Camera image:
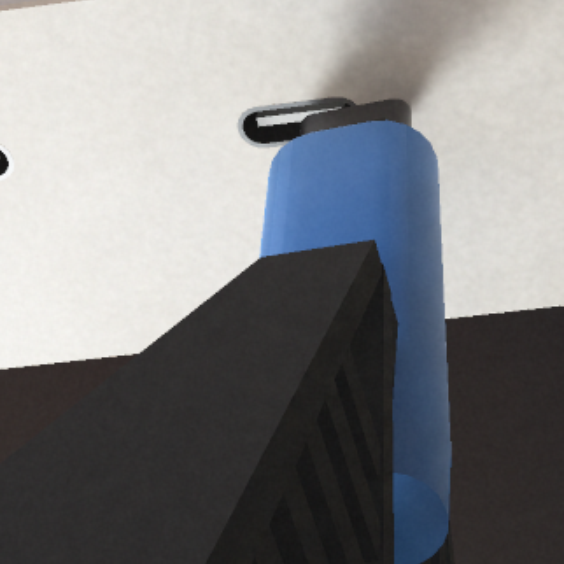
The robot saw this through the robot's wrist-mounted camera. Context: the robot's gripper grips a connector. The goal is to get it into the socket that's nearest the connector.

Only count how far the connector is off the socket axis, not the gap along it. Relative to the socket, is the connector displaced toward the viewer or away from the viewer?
Toward the viewer

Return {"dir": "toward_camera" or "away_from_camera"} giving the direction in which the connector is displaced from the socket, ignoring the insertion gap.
{"dir": "toward_camera"}

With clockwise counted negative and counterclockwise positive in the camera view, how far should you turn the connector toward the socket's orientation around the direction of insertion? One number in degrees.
-2.5°

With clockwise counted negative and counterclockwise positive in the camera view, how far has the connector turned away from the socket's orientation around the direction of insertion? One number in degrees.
+2.5°

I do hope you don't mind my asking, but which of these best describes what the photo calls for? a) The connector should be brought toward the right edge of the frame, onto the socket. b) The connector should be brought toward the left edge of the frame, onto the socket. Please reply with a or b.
b

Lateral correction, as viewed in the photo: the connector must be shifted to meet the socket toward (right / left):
Left

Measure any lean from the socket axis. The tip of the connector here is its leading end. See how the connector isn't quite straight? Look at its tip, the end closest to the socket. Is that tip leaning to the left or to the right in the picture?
Left

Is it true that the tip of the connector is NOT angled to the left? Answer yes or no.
no
